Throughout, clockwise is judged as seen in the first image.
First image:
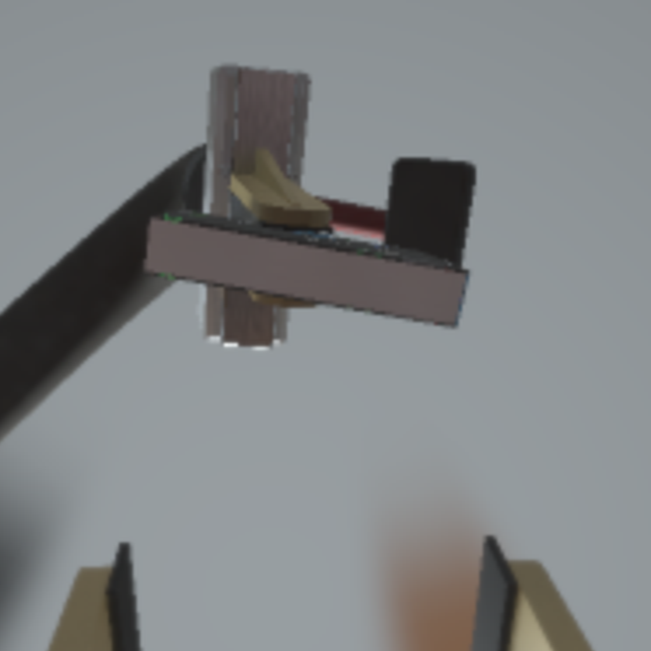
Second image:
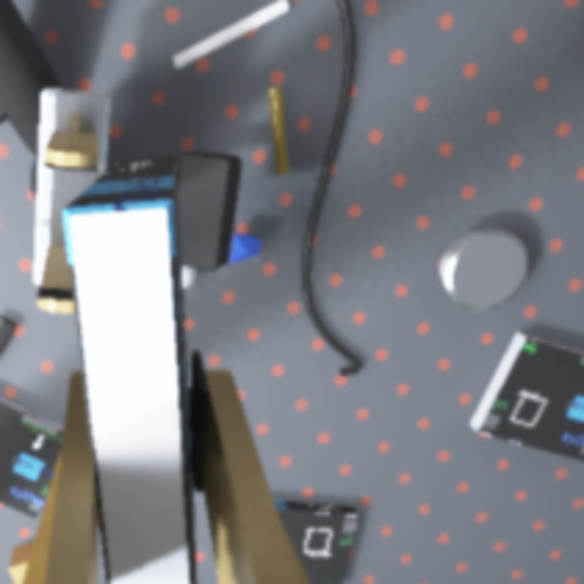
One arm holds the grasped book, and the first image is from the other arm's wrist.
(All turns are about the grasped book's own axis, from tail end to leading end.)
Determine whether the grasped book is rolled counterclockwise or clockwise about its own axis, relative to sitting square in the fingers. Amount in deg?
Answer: Clockwise, 4.3°

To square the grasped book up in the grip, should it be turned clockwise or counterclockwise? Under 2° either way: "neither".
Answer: Counterclockwise
